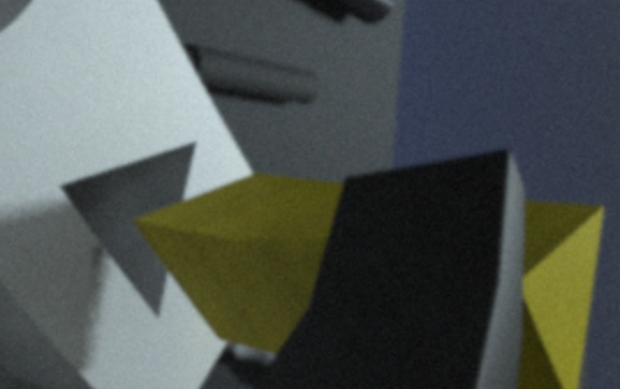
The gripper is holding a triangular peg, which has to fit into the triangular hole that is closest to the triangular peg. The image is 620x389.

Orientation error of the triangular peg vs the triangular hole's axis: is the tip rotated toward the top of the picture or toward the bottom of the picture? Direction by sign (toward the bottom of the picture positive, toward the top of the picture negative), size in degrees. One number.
-1.3
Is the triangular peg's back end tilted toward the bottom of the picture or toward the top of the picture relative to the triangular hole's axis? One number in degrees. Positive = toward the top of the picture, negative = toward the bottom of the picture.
-1.3
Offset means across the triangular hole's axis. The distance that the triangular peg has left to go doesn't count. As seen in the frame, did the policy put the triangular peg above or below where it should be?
Below
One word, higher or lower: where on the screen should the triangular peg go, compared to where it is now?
higher
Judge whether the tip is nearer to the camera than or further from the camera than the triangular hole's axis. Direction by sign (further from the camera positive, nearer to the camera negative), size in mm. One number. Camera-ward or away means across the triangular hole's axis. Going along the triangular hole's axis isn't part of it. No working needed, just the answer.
5.2
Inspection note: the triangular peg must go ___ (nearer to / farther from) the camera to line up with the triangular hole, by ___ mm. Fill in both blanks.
Nearer to, 5.2 mm
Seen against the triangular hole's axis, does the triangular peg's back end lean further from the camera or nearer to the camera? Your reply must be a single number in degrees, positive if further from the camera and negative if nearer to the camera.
-0.5
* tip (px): (204, 245)
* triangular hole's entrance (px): (140, 216)
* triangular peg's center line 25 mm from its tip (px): (331, 268)
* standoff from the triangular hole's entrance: 10.0 mm
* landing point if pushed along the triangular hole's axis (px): (160, 237)
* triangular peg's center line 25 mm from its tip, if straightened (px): (332, 264)
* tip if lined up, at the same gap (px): (184, 223)
